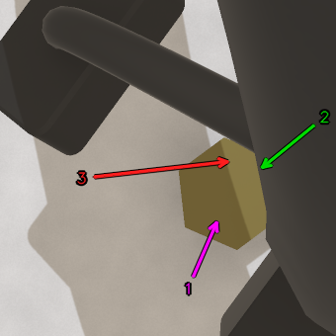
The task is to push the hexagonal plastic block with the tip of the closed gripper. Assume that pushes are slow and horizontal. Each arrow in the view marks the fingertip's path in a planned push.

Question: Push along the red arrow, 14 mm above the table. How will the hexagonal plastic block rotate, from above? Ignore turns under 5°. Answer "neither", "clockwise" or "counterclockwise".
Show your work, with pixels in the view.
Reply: The push goes from [95, 176] to [227, 161].
In the view, it goes mostly right.
The center of mass is at [230, 194].
The push's line passes above the center of mass.
Pushing right, above the center of mass, turns it clockwise.
Answer: clockwise
